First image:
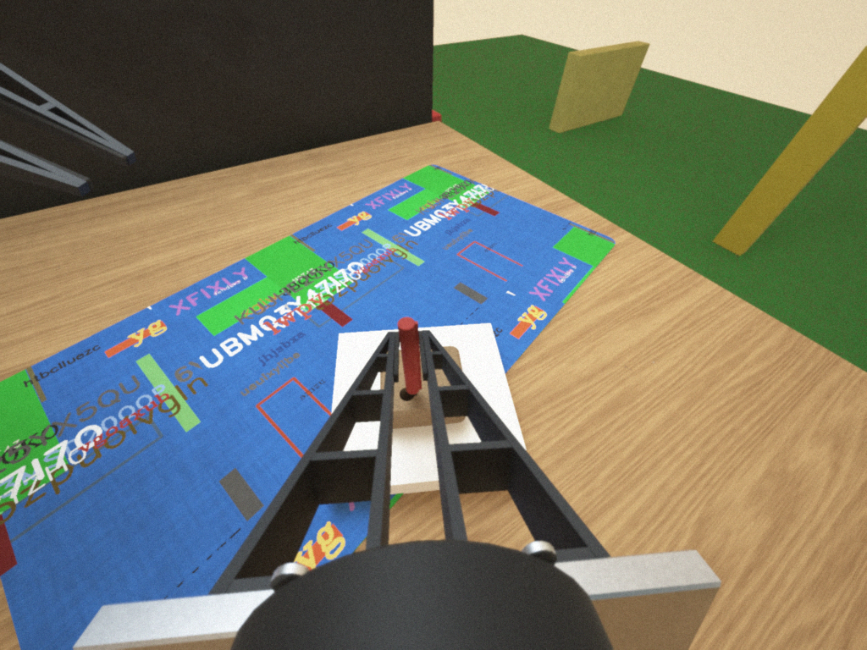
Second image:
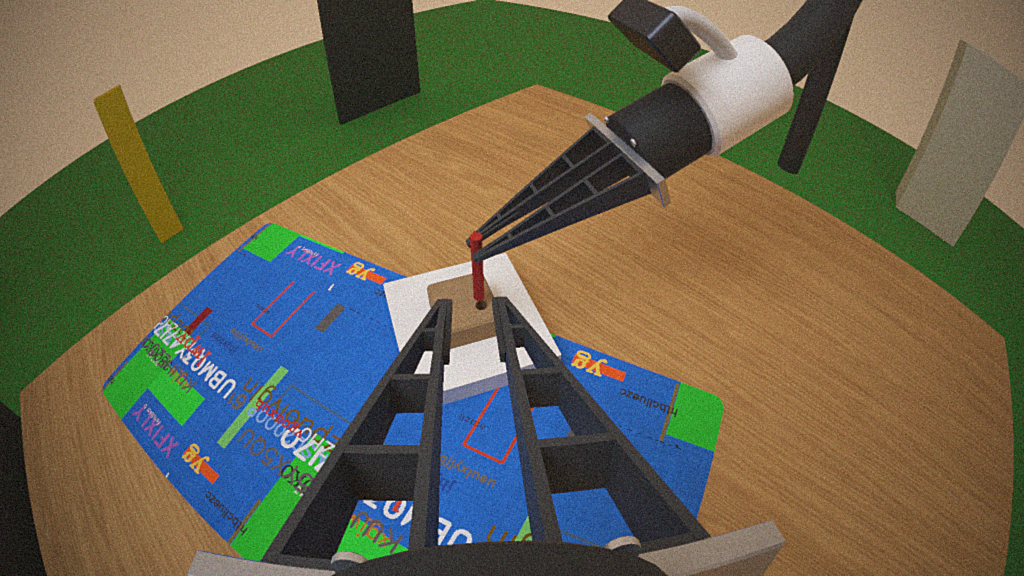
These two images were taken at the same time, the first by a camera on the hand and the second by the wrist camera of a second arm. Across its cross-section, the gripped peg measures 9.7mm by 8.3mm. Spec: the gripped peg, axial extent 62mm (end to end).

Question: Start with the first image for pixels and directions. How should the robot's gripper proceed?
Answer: Shift the gripped peg 3.8 mm to the left. Then guide it straight in.

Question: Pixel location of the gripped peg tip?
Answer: (412, 388)

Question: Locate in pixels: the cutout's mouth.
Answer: (407, 394)

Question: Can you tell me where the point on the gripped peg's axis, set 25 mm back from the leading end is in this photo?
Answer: (410, 366)

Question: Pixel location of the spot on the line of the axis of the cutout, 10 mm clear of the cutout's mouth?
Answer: (406, 386)

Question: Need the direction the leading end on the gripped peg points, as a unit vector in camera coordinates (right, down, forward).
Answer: [0.00, 0.64, 0.76]

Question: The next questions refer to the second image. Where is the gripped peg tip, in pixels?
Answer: (479, 297)

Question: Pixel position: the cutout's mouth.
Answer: (481, 305)

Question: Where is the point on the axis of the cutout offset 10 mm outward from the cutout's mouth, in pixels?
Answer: (480, 296)

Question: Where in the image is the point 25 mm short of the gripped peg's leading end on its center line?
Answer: (477, 274)

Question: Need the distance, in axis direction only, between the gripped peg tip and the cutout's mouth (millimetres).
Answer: 5.5 mm

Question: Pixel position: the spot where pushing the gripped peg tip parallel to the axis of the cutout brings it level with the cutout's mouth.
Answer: (479, 301)

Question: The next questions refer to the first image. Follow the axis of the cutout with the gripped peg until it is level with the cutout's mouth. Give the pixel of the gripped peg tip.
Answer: (413, 393)
